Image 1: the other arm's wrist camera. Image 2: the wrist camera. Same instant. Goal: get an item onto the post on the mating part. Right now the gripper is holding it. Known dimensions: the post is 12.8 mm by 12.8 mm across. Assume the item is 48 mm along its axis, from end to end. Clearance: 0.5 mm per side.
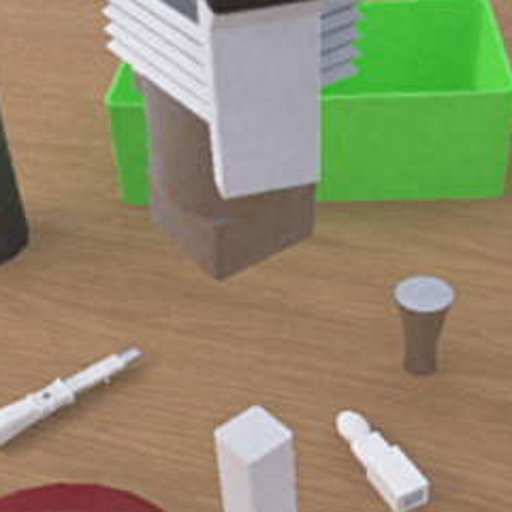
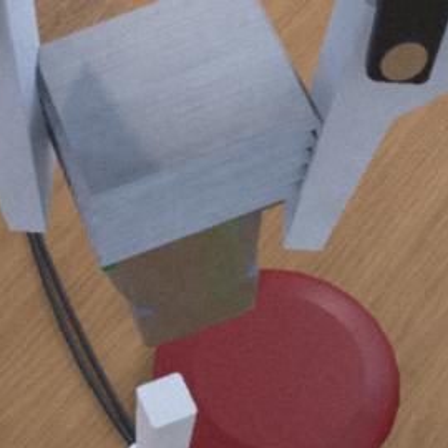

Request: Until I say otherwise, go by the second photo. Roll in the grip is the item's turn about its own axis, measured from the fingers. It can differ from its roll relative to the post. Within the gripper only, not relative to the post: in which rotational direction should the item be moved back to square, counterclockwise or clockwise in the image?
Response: Clockwise
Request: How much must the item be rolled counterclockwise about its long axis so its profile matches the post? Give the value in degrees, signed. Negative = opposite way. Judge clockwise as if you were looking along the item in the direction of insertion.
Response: +3
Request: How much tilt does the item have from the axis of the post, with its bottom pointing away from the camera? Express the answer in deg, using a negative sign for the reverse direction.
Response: +3
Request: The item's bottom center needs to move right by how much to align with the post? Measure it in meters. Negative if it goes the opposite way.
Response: 0.000
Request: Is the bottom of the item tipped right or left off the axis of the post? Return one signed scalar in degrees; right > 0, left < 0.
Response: +6
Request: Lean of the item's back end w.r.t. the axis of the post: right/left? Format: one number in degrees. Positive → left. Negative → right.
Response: +6
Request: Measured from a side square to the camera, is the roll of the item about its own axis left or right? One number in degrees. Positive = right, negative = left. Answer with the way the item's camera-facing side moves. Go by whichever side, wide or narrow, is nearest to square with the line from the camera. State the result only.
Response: +17
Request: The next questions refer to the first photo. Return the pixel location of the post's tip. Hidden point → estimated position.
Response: (252, 433)
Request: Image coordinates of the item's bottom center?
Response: (231, 227)
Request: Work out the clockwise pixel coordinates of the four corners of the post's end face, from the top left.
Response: (212, 432), (256, 404), (294, 434), (249, 464)
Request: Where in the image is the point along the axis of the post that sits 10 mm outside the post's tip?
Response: (249, 400)
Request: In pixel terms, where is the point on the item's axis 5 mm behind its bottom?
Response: (231, 205)
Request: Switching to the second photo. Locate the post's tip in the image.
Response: (166, 400)
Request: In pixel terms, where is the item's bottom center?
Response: (180, 281)
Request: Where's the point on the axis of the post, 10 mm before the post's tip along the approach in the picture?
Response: (168, 383)
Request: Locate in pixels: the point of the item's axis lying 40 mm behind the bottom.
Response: (170, 124)
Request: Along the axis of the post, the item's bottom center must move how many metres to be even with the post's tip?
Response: 0.054 m
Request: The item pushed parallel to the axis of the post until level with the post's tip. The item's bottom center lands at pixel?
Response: (167, 398)
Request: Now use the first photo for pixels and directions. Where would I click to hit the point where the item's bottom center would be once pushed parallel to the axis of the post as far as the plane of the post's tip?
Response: (251, 433)
